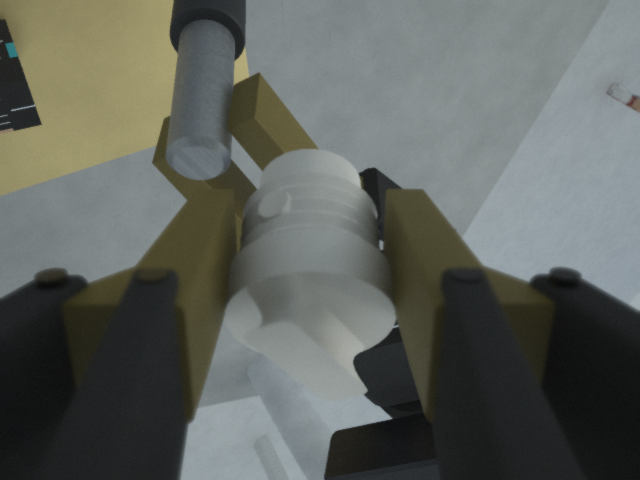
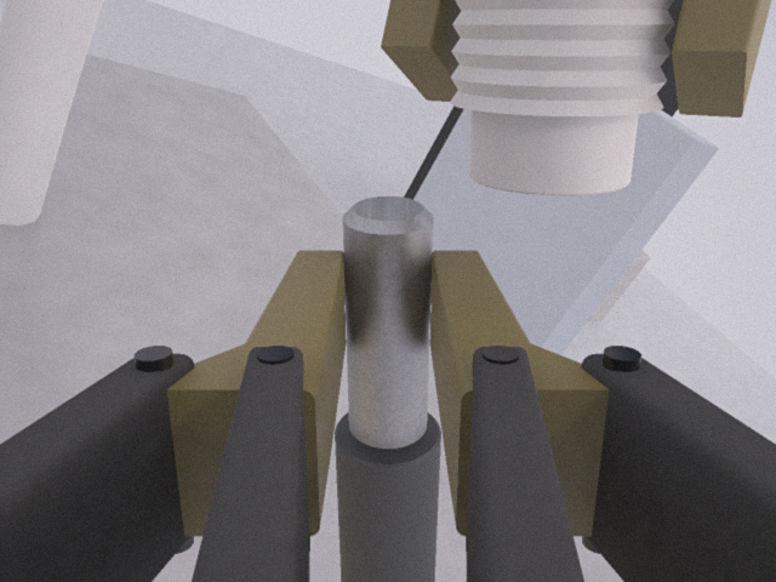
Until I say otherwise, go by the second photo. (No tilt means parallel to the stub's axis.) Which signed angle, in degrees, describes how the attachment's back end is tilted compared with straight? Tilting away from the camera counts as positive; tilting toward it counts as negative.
+6°

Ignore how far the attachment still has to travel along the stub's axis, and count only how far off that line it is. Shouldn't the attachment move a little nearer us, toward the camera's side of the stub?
No

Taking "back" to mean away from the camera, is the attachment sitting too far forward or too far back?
too far forward

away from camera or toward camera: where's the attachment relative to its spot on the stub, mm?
toward camera, 10 mm

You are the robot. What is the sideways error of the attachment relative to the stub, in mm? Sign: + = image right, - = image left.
+29 mm

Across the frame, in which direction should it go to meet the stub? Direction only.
left

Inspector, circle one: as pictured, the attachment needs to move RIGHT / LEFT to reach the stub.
Left
